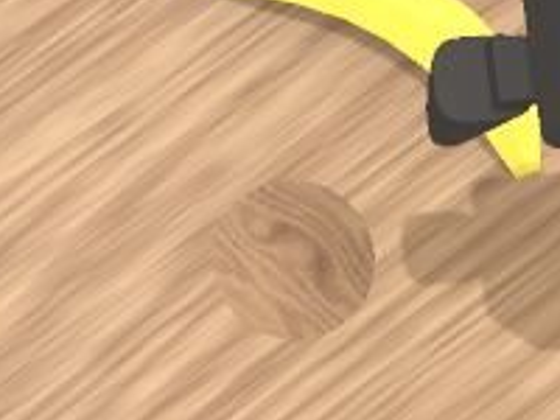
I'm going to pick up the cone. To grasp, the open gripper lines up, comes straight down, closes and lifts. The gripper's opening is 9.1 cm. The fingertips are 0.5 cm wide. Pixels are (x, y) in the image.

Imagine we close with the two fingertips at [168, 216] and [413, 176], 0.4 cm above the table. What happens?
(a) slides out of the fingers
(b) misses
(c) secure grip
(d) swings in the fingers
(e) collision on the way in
a
